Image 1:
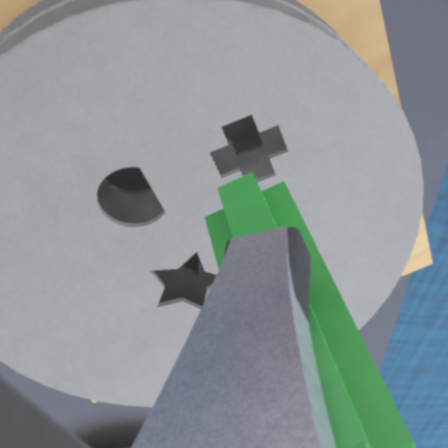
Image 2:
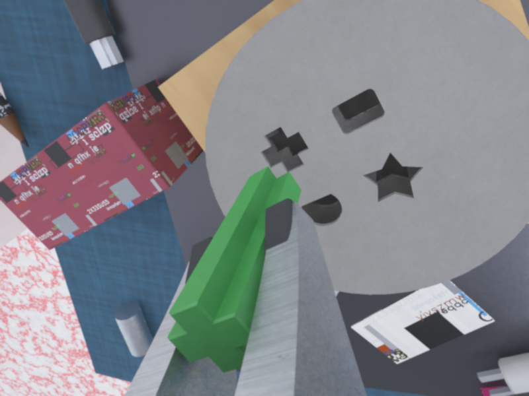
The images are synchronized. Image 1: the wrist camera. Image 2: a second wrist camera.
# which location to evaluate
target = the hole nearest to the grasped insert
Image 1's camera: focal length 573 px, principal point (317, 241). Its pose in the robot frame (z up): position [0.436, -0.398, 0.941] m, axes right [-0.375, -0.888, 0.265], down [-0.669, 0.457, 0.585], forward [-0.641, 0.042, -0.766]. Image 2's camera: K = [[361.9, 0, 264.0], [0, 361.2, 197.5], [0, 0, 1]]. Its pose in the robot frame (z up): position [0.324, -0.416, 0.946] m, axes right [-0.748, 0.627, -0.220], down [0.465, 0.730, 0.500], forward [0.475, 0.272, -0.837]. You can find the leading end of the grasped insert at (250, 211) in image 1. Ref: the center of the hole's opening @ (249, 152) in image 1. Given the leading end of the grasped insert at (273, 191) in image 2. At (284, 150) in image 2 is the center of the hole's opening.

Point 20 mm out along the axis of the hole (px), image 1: (267, 199)
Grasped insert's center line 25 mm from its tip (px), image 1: (284, 298)
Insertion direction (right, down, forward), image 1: [-0.27, -0.59, 0.77]
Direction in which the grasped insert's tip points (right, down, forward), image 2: [0.21, -0.47, 0.86]
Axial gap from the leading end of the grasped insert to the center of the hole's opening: 23.6 mm
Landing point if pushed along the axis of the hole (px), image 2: (286, 160)
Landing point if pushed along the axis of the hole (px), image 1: (232, 153)
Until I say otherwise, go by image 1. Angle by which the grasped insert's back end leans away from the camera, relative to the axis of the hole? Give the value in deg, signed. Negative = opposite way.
+1.5
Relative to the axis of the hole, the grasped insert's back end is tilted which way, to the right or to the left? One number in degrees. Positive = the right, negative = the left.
+1.7
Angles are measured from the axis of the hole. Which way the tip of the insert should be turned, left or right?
It should be turned to the right.
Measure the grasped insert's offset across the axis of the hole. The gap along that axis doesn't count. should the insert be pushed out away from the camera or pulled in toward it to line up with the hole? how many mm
pushed out away from the camera, 1.1 mm
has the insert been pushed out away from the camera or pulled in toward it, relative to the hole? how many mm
pulled in toward the camera, 1.1 mm
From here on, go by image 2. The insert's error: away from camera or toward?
Away from the camera.
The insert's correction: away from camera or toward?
Toward the camera.
